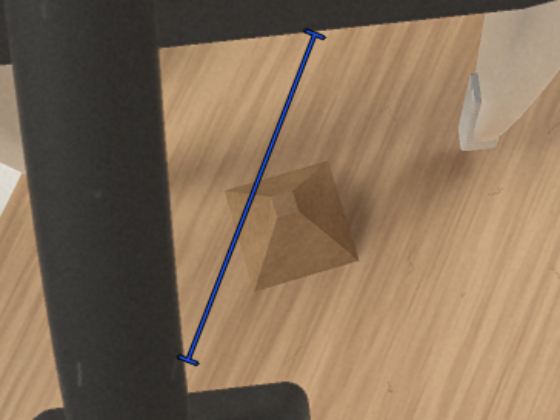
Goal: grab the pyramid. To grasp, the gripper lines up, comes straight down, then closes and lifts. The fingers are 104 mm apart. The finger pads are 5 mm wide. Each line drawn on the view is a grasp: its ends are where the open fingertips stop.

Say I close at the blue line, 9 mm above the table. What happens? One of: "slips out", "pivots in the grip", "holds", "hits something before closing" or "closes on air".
slips out
